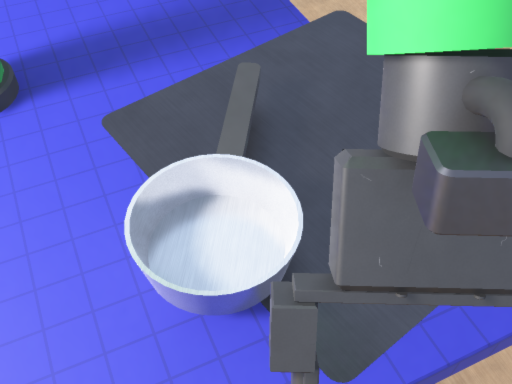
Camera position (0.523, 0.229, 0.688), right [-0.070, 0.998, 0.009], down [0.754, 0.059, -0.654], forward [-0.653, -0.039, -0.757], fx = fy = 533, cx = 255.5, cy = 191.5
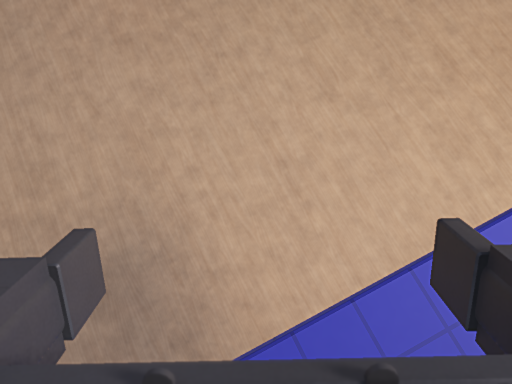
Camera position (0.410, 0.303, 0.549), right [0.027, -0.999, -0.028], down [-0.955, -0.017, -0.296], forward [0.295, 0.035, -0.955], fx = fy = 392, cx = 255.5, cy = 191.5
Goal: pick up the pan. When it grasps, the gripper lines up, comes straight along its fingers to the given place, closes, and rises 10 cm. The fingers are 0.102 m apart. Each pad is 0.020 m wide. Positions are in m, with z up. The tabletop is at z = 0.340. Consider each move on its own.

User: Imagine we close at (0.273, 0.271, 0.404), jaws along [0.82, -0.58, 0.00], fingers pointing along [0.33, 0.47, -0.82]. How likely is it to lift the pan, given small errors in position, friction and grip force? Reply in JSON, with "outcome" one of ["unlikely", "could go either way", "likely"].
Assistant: {"outcome": "unlikely"}

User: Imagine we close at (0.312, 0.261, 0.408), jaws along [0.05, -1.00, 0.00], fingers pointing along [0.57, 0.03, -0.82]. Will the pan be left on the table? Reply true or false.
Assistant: true
